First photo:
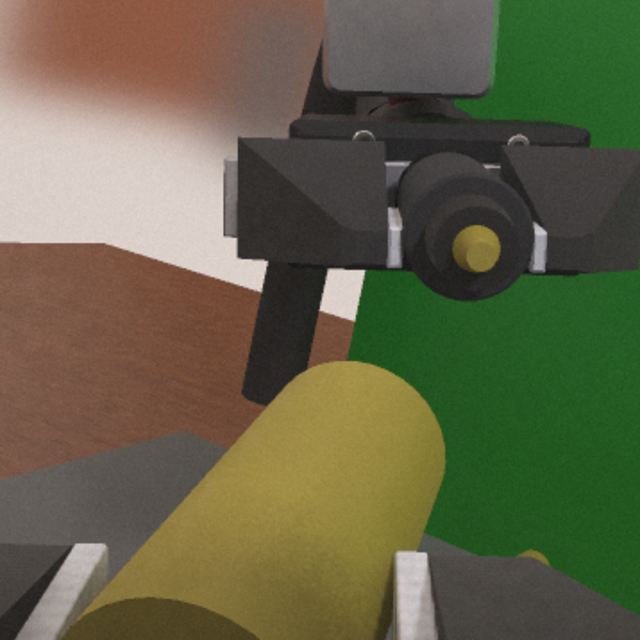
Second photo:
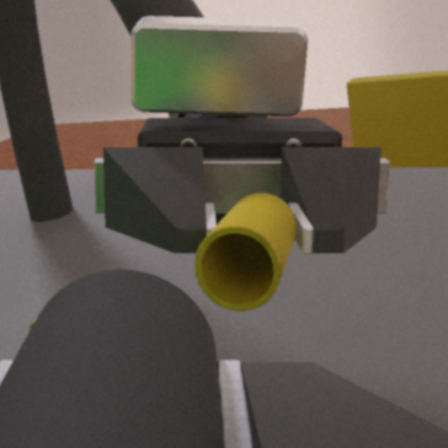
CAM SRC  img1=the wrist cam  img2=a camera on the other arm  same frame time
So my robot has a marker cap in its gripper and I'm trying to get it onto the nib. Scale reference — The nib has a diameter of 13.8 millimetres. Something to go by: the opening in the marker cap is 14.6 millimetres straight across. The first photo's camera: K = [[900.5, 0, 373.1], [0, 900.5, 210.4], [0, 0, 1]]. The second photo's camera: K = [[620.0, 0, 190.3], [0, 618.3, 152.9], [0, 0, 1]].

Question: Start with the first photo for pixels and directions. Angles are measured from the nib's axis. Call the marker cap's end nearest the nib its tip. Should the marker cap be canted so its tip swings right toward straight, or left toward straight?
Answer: Left
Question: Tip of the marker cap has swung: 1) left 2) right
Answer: 2
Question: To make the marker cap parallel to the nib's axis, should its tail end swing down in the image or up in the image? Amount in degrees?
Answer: up, 3°
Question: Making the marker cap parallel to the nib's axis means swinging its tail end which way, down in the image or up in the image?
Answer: up
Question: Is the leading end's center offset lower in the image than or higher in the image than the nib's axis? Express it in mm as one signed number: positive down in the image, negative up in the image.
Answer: +10.6
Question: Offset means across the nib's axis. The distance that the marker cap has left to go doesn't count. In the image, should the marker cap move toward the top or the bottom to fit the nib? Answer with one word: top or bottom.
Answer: top
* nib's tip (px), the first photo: (481, 256)
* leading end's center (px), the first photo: (354, 447)
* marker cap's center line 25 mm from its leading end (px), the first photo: (259, 606)
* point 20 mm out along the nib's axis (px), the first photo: (502, 290)
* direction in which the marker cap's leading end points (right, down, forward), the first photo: [0.24, -0.19, 0.95]
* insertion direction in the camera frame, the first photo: [0.00, -0.14, 0.99]
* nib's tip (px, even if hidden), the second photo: (135, 299)
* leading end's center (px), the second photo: (236, 269)
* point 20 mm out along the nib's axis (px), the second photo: (145, 249)
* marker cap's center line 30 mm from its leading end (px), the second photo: (258, 233)
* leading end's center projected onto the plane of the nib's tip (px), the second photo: (258, 376)
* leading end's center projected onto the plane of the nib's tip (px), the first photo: (359, 331)
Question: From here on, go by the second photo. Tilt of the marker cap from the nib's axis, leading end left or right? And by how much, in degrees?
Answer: left, 14°
